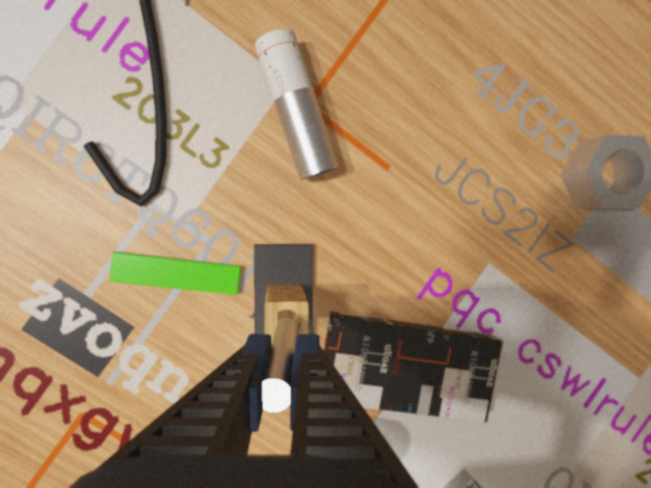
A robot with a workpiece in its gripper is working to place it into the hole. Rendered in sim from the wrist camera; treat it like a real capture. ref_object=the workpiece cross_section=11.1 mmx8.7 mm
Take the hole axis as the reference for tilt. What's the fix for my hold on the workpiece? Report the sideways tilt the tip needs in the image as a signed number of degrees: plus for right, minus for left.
-6°
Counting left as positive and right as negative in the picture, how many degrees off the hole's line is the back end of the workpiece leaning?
6°
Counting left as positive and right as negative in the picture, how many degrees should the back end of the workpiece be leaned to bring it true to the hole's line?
-6°
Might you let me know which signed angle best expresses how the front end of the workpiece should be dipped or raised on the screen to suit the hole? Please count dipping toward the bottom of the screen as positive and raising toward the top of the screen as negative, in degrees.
+9°
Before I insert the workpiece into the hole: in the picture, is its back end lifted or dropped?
Dropped
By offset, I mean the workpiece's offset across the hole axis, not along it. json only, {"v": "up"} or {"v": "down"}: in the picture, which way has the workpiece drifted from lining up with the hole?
{"v": "down"}
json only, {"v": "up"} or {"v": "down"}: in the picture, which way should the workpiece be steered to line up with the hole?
{"v": "up"}
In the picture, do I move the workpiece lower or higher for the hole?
Move it higher in the picture.
